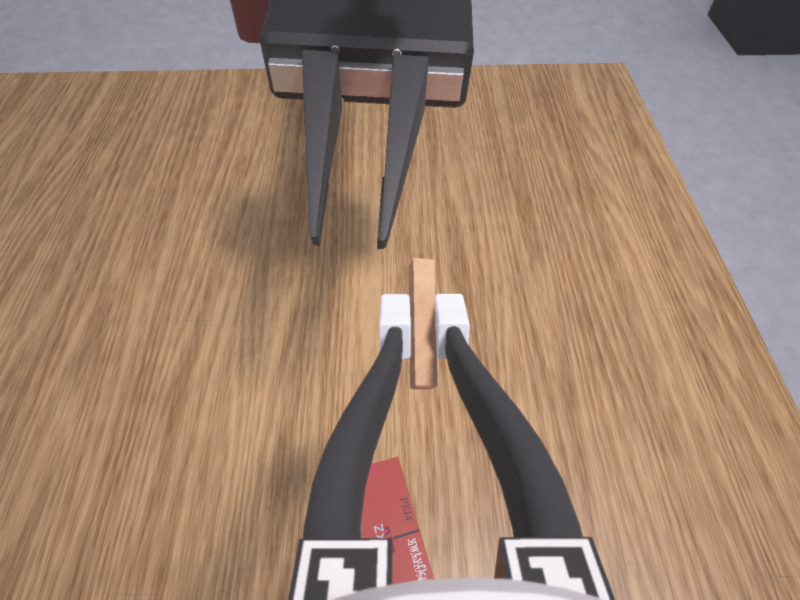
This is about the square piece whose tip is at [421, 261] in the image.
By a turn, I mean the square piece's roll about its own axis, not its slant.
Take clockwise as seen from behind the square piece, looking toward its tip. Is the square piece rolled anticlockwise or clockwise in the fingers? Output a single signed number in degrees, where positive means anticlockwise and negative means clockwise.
-13

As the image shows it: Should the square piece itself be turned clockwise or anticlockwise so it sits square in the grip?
Anticlockwise
